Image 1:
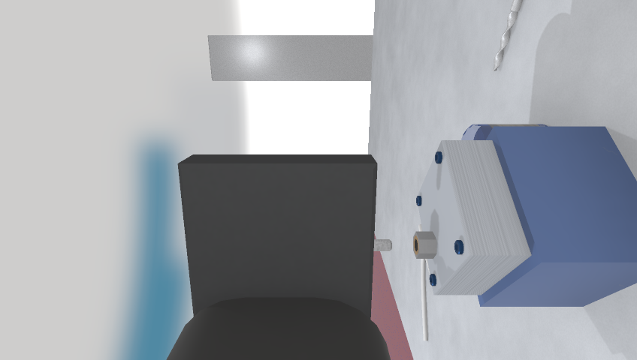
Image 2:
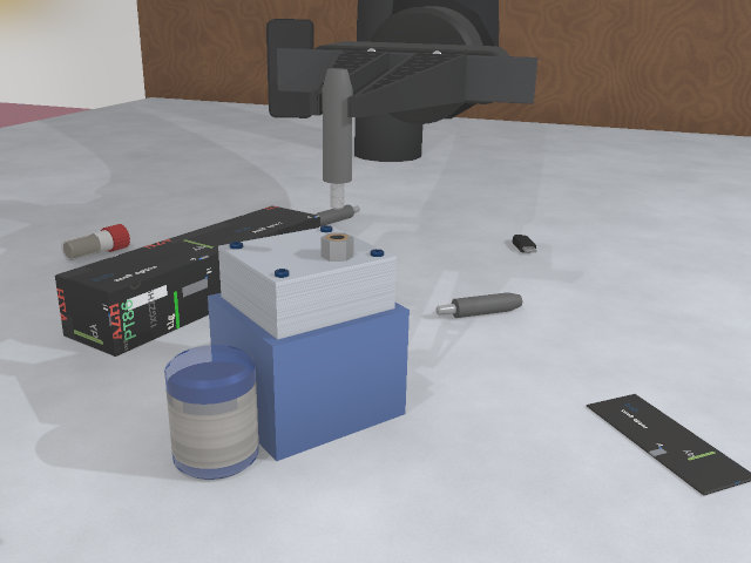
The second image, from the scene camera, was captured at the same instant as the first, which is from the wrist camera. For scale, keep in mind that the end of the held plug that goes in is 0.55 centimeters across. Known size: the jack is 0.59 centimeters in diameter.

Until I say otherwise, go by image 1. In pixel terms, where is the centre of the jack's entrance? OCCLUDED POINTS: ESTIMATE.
x=416, y=245
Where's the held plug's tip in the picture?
x=391, y=245
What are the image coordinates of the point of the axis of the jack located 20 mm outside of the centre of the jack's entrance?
x=374, y=245
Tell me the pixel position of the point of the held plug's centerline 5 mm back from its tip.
x=380, y=245
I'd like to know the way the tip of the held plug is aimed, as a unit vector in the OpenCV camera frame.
[1.00, 0.00, 0.00]
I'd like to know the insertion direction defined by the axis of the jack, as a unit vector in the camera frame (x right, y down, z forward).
[1.00, 0.00, 0.00]
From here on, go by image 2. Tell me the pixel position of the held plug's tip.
x=337, y=208
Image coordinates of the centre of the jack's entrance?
x=337, y=237
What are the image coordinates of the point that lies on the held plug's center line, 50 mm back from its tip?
x=337, y=74
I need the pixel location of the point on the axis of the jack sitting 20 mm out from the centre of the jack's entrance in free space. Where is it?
x=337, y=187
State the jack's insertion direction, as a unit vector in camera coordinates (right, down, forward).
[-0.02, 0.93, 0.36]
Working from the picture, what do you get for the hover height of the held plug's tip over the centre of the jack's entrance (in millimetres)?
11.8 mm
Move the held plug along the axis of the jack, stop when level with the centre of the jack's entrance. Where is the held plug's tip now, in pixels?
x=337, y=237
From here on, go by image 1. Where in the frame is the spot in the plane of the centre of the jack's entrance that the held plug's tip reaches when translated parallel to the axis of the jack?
x=416, y=245
